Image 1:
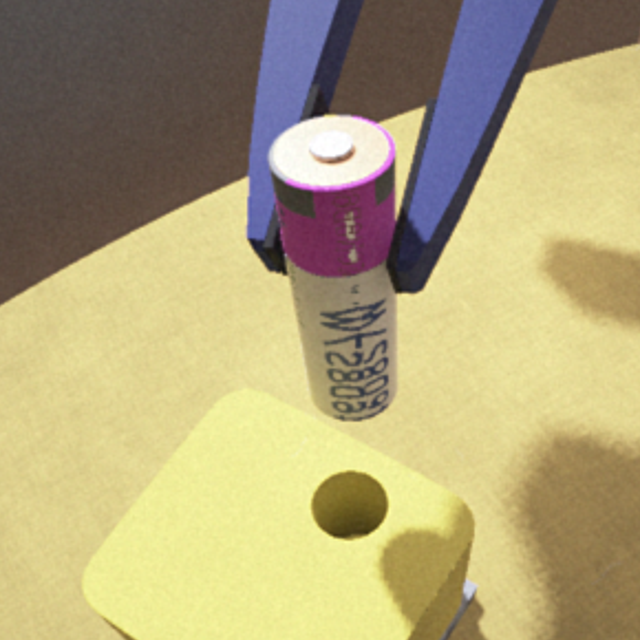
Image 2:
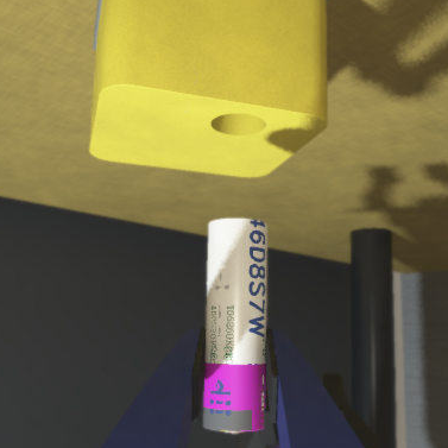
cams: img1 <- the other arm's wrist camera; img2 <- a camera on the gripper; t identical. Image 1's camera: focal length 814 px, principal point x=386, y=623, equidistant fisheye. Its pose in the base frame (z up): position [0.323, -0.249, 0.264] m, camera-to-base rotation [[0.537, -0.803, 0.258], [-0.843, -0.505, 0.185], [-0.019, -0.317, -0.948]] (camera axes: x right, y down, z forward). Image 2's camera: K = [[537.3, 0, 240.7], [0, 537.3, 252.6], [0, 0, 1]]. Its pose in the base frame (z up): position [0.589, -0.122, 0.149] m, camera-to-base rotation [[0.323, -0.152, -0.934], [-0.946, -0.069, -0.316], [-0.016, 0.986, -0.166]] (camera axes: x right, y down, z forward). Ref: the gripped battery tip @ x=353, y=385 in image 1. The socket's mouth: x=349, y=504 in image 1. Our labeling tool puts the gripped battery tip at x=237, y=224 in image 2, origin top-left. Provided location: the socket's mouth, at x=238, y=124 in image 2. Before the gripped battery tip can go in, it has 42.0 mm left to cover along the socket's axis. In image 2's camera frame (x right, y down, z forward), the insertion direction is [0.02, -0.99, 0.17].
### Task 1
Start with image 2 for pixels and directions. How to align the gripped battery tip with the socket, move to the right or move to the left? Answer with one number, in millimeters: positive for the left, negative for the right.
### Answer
0.5

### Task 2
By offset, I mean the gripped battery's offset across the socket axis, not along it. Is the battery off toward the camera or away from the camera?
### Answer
toward the camera

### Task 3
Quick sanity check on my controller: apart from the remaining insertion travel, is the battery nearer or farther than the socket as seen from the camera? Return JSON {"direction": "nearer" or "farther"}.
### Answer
{"direction": "nearer"}
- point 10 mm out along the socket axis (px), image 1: x=347, y=487
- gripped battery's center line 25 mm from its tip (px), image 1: x=346, y=317
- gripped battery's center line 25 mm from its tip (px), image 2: x=236, y=293
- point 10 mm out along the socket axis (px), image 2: x=237, y=149
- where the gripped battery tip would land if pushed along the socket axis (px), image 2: x=239, y=113
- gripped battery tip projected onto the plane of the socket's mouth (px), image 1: x=361, y=472

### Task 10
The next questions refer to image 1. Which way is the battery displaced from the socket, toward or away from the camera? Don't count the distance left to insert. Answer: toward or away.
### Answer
away

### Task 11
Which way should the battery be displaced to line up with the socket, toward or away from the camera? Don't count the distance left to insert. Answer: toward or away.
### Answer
toward

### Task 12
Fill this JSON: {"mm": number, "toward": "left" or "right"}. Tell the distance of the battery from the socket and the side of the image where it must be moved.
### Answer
{"mm": 4.2, "toward": "left"}
